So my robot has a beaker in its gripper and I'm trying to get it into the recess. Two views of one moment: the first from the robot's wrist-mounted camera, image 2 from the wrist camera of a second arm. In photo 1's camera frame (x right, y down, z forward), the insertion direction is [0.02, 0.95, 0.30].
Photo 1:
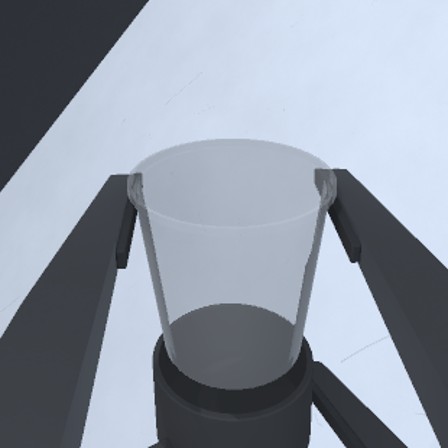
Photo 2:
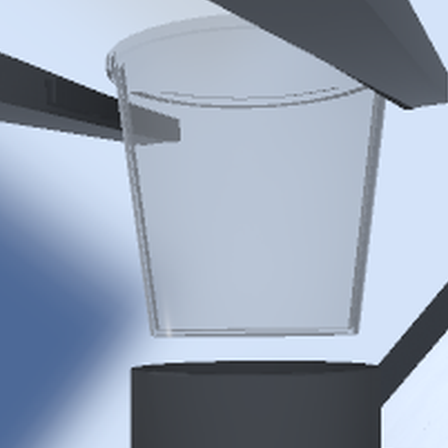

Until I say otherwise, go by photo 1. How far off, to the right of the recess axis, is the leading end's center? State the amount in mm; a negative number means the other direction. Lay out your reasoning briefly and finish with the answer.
Leading end at [232, 336], recess at [232, 353]
Gap along the axis ≈ 5.9 mm
Pushed straight in, it lands at [232, 353]
Its miss has a component of 0.4 px right
Scale that way ≈ 3.41 px/mm
Offset = 0.4 / 3.41 = 0.1 mm
Answer: 0.1
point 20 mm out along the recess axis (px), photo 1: [231, 295]
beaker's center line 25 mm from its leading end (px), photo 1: [231, 261]
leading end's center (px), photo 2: [253, 334]
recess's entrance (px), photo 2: [253, 366]
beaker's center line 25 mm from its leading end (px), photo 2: [252, 201]
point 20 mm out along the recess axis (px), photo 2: [252, 260]
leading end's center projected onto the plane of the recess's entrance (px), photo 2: [254, 366]
